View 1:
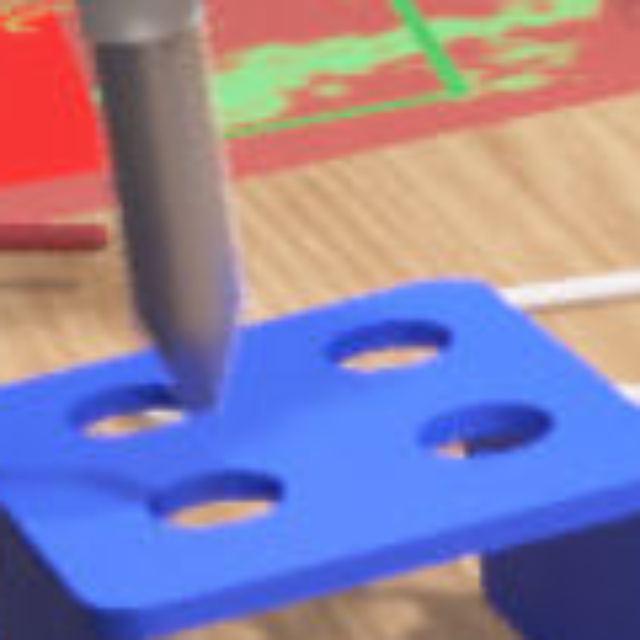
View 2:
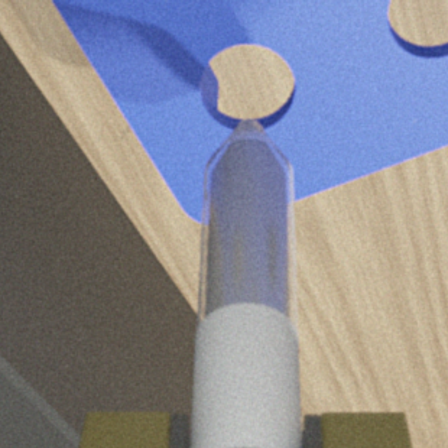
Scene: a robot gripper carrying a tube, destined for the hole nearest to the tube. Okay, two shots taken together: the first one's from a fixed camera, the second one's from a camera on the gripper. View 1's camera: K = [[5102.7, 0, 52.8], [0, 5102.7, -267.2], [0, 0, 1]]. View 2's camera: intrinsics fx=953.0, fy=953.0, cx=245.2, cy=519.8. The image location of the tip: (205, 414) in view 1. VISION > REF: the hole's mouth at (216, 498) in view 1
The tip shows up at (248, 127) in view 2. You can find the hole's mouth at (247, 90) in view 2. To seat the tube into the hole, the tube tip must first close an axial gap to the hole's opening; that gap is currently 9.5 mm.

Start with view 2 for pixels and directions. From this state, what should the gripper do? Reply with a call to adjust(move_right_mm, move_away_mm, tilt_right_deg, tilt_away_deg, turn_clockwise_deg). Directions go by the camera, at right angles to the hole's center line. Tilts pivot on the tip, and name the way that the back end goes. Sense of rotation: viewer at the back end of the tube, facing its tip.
adjust(-0.2, 0.0, 0, 0, 0)
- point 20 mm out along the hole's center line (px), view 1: (189, 320)
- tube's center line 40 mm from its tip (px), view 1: (147, 53)
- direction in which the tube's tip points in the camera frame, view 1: [0.15, 0.96, 0.23]
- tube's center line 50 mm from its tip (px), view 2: (246, 381)
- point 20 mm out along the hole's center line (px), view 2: (247, 172)
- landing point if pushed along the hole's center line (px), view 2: (248, 90)
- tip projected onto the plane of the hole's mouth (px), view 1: (217, 498)
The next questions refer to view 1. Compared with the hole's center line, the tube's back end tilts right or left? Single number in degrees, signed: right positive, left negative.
0
